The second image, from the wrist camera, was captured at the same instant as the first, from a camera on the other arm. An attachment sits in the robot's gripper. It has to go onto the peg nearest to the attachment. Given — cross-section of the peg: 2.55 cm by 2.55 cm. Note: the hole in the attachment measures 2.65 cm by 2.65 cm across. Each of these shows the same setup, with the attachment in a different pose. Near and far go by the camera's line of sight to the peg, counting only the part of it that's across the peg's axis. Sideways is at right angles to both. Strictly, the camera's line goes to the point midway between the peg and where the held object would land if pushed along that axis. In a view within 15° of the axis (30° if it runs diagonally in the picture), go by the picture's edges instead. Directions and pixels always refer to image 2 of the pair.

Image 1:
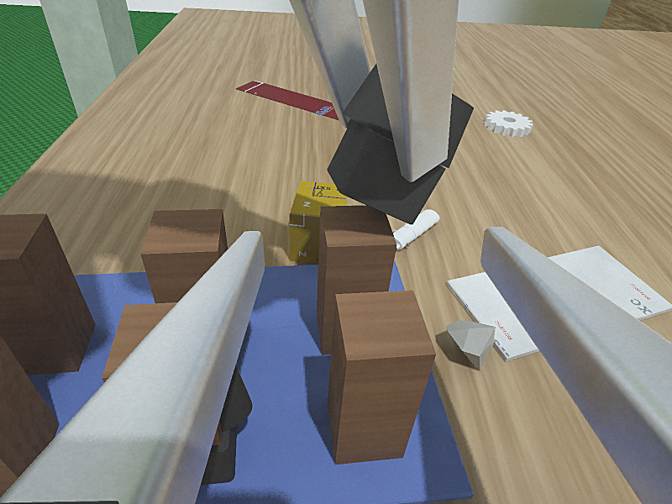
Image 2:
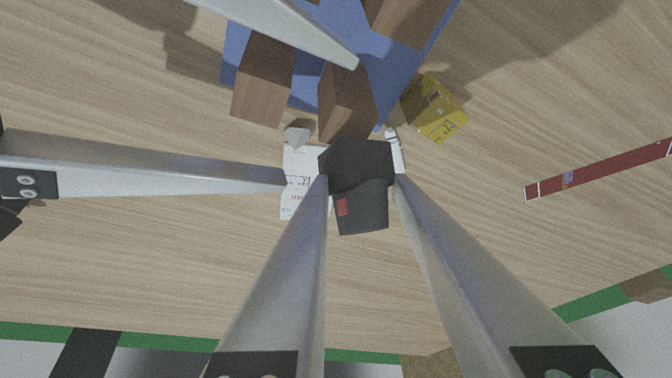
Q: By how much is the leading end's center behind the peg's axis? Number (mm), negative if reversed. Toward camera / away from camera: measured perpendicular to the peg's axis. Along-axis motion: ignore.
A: 5
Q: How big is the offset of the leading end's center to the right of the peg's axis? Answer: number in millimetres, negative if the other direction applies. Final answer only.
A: 1
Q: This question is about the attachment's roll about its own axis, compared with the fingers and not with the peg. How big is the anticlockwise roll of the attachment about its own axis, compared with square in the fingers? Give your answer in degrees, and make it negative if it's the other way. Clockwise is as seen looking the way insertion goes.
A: -27
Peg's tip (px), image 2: (348, 130)

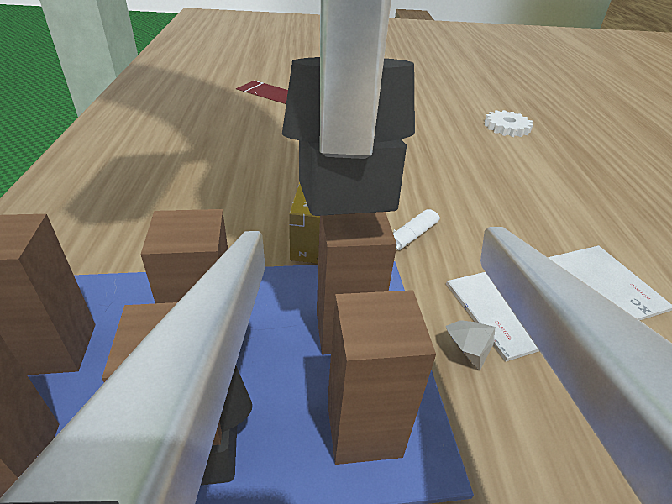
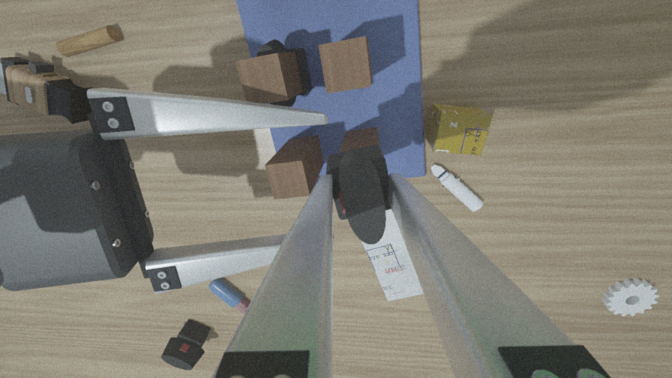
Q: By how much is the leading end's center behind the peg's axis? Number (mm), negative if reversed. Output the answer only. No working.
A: -5
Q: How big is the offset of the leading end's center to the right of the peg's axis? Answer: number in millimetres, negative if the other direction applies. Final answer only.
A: -2
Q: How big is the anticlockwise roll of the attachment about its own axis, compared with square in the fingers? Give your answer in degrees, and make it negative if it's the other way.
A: 13
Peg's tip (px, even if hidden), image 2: (360, 172)

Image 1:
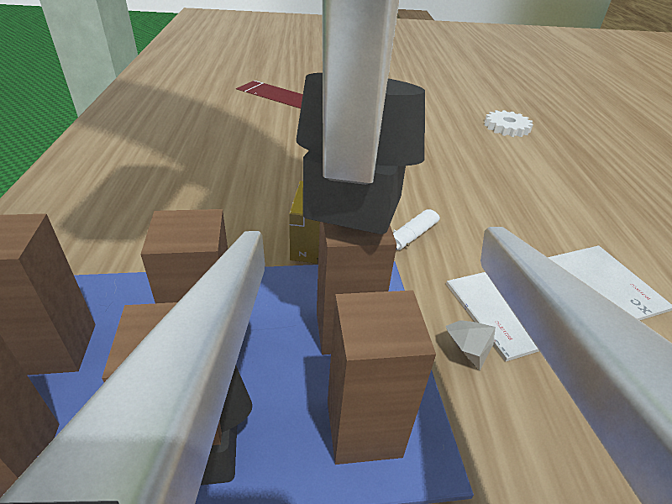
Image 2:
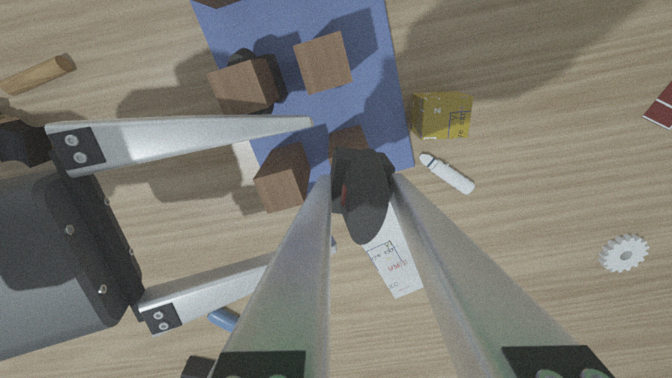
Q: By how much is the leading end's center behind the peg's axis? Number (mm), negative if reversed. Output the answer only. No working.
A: -2
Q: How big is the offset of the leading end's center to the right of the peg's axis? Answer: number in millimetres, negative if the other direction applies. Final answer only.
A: 1
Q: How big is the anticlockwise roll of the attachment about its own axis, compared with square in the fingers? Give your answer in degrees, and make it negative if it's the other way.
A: -9
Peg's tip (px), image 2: (353, 172)

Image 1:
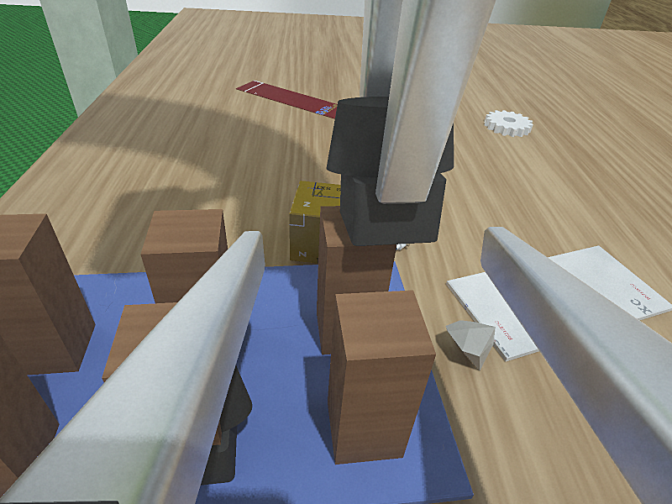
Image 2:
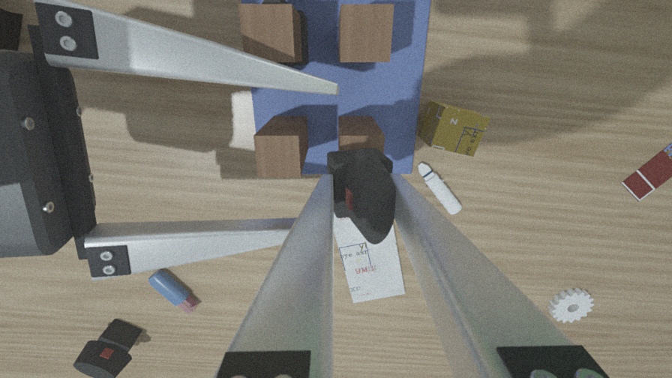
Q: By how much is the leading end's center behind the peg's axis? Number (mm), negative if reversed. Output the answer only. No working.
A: 8
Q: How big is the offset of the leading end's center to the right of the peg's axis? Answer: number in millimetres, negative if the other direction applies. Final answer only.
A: -7
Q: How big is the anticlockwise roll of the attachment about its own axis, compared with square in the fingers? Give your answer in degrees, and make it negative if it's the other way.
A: 0
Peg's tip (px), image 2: (361, 157)

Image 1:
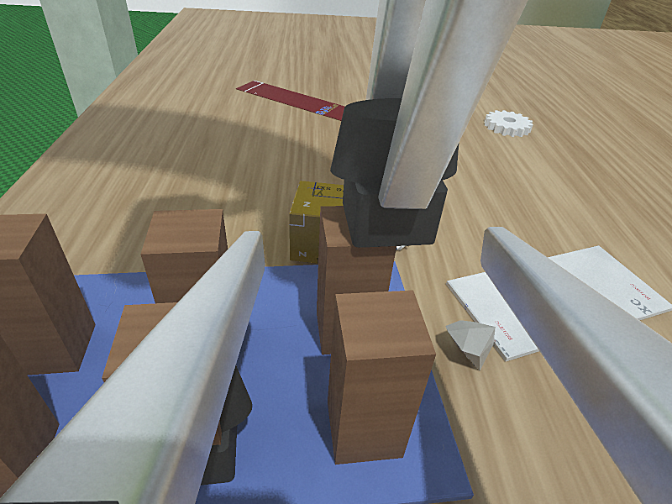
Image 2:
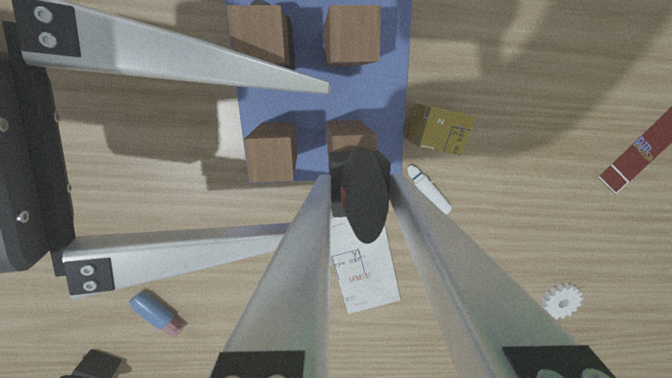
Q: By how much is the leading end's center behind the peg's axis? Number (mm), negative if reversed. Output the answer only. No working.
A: 10
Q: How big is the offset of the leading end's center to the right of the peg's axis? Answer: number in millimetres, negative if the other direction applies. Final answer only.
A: -5
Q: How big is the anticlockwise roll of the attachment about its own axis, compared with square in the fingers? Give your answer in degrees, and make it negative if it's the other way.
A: 0
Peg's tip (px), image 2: (354, 157)

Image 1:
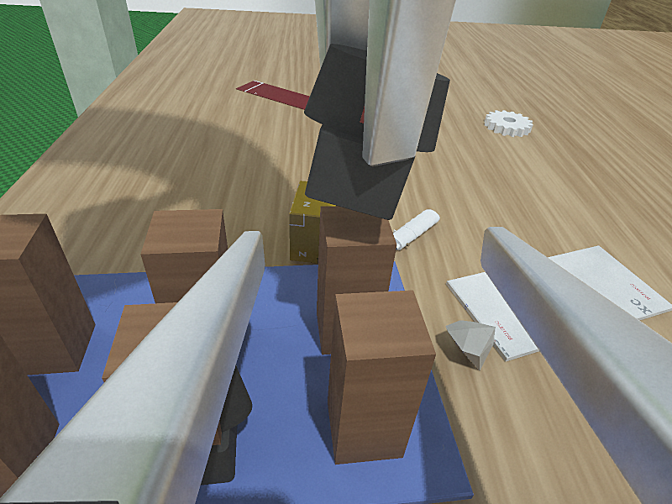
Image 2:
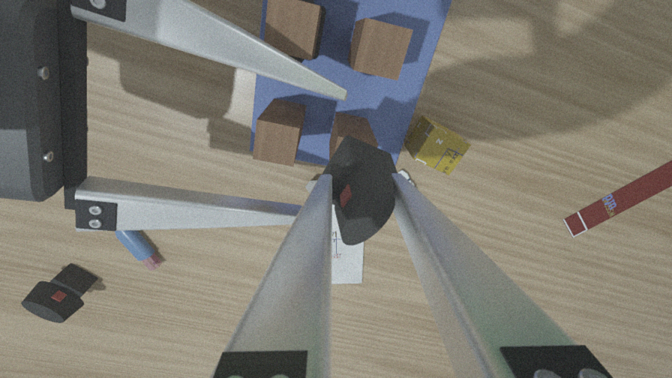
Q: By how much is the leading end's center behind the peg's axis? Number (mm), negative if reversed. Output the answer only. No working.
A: -3
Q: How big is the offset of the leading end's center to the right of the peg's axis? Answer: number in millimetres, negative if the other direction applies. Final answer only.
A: 1
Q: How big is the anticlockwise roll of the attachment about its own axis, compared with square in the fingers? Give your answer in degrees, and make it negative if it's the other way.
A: -28
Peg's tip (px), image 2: (353, 159)
